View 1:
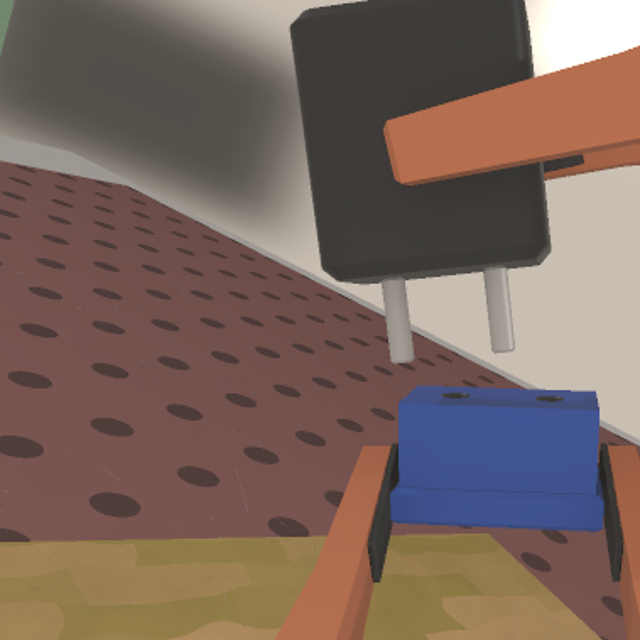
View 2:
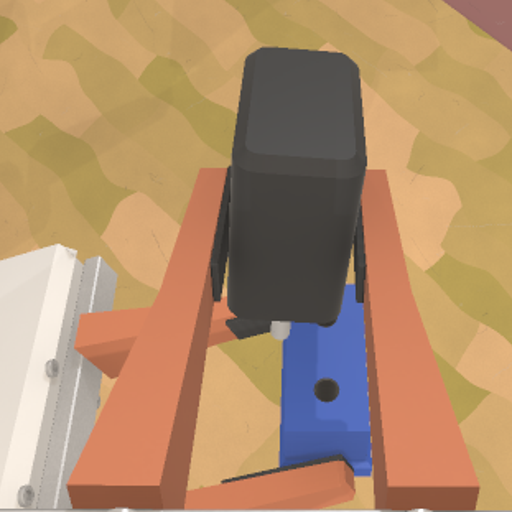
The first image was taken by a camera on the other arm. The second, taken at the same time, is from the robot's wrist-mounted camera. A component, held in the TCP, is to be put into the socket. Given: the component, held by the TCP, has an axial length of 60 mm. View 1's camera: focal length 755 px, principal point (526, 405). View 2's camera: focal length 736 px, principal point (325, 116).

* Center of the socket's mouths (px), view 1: (502, 397)
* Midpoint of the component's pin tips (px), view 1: (453, 357)
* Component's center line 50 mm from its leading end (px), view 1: (421, 77)
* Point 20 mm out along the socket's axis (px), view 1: (504, 297)
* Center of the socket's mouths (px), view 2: (326, 351)
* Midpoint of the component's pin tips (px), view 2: (281, 300)
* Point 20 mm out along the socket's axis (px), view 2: (328, 307)
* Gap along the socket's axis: 9.3 mm
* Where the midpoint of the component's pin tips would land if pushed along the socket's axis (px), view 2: (282, 320)
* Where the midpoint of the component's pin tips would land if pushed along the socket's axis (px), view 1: (453, 406)
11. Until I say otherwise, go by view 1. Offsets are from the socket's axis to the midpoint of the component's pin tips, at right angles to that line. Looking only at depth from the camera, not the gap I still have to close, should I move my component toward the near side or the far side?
Toward the far side.
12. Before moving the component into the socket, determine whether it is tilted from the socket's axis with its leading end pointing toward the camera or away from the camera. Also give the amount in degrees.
Toward, 6°
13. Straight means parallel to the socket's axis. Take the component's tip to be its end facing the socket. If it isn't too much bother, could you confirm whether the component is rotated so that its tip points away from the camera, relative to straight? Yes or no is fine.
No
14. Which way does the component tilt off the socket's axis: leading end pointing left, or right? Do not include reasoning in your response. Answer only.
Right
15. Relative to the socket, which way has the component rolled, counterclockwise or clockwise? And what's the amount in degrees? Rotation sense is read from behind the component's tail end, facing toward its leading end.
Clockwise, 1°
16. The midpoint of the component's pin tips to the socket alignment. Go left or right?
Right
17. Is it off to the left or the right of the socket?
left
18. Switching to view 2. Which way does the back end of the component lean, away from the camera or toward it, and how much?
Away from the camera, 8 degrees.
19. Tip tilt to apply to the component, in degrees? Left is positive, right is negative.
-5°
